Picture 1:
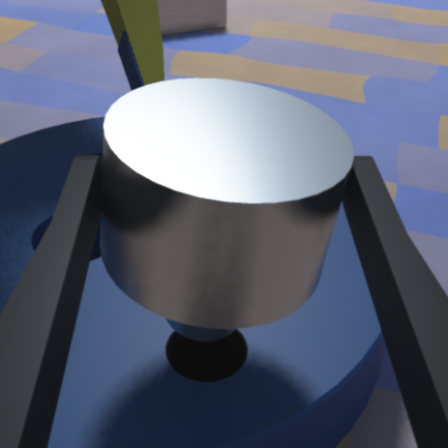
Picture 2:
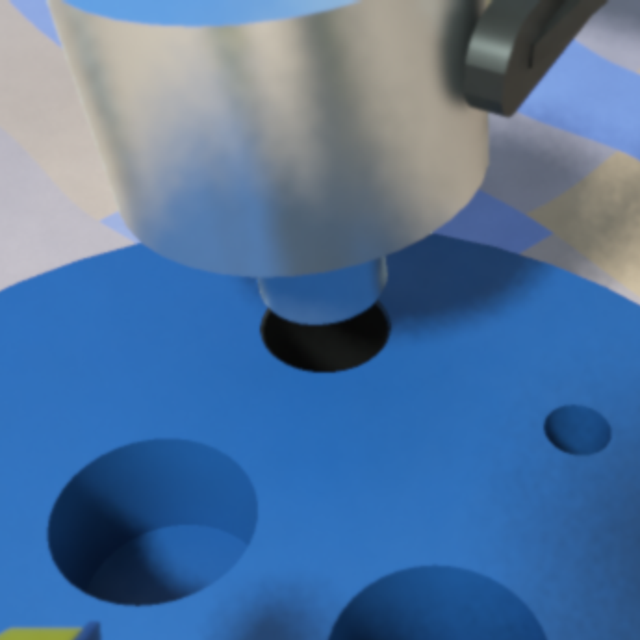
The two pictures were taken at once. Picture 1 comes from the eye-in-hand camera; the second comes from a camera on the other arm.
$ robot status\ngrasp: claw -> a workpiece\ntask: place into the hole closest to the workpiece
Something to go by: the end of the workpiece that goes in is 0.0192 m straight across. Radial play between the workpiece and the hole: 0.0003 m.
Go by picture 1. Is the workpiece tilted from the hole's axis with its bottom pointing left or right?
Left
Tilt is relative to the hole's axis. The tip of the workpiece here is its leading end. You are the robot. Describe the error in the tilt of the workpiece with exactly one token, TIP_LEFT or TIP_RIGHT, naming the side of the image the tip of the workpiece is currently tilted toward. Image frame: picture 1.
TIP_LEFT
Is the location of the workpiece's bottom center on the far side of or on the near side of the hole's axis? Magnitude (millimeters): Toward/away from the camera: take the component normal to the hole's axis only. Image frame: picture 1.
1.9 mm to the far side
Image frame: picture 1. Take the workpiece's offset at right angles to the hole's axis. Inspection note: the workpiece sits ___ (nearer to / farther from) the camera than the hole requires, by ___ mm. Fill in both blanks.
Farther from, 1.9 mm
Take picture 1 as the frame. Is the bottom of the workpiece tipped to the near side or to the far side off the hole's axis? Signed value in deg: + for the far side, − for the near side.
0
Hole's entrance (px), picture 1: (206, 348)
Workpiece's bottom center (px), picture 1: (201, 313)
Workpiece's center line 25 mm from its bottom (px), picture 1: (214, 232)
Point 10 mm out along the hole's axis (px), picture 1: (206, 320)
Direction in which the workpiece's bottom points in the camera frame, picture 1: [-0.11, 0.83, 0.54]
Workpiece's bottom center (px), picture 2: (324, 284)
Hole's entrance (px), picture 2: (325, 326)
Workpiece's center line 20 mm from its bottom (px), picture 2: (303, 167)
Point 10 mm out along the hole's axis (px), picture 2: (323, 277)
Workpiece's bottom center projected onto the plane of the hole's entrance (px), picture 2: (326, 335)
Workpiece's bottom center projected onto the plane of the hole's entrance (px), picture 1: (201, 342)
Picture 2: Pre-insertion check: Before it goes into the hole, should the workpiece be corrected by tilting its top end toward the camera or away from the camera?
Its top end should be tilted 3° toward the camera.
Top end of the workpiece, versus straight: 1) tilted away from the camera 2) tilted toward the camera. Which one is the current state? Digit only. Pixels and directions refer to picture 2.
1
